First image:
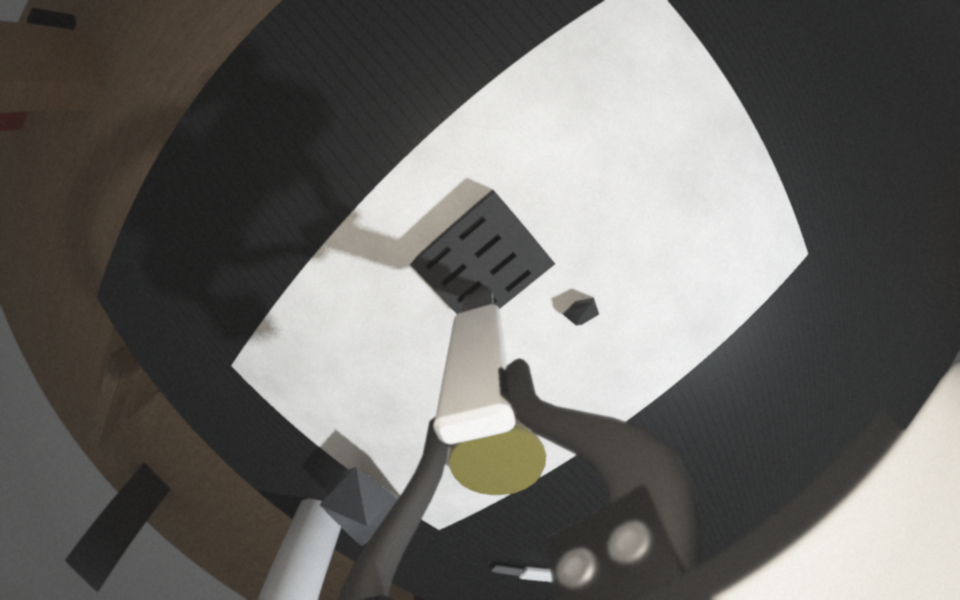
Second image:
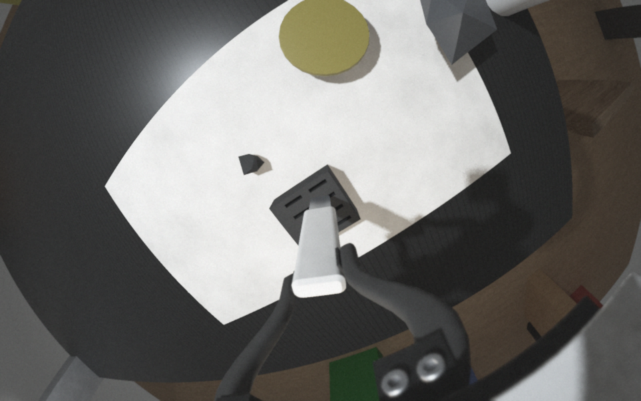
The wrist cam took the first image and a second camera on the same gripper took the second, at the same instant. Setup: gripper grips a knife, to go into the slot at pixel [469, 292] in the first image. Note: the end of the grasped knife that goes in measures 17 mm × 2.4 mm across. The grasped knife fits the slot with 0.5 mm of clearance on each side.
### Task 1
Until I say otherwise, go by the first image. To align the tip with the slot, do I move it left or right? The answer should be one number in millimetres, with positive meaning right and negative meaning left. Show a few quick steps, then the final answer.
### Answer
Tip at (478, 292), slot at (469, 292)
Gap along the axis ≈ 0.2 mm
Pushed straight in, it lands at (478, 292)
Its miss has a component of 9.0 px right
Scale that way ≈ 1.69 px/mm
Offset = 9.0 / 1.69 = 5.3 mm
So: -5.3

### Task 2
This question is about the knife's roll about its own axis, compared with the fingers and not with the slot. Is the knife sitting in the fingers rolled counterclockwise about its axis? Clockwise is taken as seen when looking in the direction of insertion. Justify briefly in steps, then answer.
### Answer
Across its tip, its midline runs from (466, 296) to (490, 289)
Square in the fingers, that would run from (468, 300) to (487, 284)
So it's rolled about 24° clockwise
So: No

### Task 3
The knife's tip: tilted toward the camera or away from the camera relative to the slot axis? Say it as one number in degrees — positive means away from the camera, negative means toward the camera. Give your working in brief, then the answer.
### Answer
If it were straight, the knife would be seen about 18° from end-on
It's seen about 18° from end-on
Its rear end leans 18 - 18 = 0°
So: 0

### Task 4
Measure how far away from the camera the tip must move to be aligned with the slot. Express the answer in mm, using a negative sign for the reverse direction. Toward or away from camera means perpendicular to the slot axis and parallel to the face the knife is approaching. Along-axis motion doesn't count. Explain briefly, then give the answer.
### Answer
The first image: tip at (478, 292), slot at (469, 292)
The second image: tip at (320, 197), slot at (326, 198)
Let g be the gap along the axis, d the offset away from the first image's camera, and s the offset to the right in the first image
s ≈ 5.3 mm
In the first image it looks -0.1 mm out along the axis: 0.31 g + 0.95 d - 0.04 s = -0.1
In the second image it looks -1.3 mm out along the axis: 0.32 g - 0.91 d - 0.25 s = -1.3
Solving: g = 0.2 mm, d = 0.0 mm
So: 0.0

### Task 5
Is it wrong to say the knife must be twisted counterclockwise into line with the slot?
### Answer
No

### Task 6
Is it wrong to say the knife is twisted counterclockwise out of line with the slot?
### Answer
Yes
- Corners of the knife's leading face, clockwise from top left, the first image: (465, 295), (490, 288), (490, 290), (466, 297)
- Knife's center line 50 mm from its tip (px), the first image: (477, 326)
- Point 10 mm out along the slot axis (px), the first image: (468, 297)
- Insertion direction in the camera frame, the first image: [0.01, -0.33, 0.94]
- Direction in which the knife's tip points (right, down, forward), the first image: [0.01, -0.33, 0.94]
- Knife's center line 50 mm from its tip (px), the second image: (320, 220)
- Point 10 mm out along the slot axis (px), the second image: (326, 202)
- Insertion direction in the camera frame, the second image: [0.00, -0.33, 0.94]
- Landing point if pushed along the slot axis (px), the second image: (320, 197)
